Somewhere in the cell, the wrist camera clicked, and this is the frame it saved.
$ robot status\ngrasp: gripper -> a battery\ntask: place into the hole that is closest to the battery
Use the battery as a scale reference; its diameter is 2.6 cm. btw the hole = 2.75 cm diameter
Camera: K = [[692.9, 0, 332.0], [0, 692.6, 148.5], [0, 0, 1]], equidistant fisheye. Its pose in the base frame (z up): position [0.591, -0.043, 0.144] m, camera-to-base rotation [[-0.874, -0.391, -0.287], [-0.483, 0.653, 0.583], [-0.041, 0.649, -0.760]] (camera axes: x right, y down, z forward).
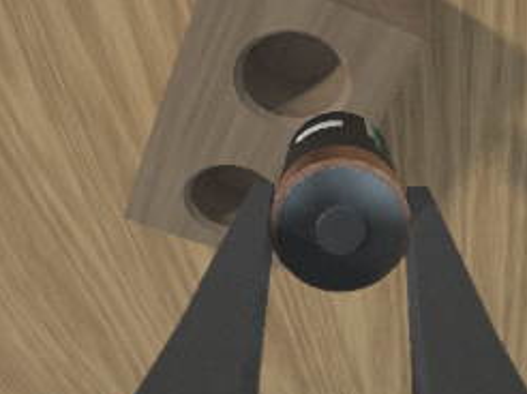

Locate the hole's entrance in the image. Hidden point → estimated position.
(292, 81)
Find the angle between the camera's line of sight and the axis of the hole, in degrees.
35
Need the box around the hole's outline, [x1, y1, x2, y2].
[240, 36, 344, 122]
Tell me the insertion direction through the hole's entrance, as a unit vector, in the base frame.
[0.00, 0.00, -1.00]
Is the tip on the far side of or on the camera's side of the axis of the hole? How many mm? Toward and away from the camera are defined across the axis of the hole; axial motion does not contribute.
11 mm to the far side
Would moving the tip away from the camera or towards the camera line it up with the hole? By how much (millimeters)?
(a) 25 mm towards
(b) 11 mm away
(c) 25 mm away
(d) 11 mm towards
d
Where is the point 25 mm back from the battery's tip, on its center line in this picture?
(339, 190)
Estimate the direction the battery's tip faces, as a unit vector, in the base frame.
[-0.19, 0.42, -0.89]
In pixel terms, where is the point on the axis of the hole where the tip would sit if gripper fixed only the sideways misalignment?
(286, 123)
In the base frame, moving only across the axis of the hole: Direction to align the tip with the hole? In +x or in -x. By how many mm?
17 mm +x
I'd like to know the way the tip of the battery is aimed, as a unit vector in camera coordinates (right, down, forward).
[0.00, -0.23, 0.97]
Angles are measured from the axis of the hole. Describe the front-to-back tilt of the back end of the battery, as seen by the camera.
Leaning toward the camera
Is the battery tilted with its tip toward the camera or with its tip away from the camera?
It's tilted 27° with its tip away from the camera.
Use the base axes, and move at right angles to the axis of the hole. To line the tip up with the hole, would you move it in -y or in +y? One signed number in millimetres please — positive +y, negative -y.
-4
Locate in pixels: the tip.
(337, 161)
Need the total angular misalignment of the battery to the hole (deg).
27
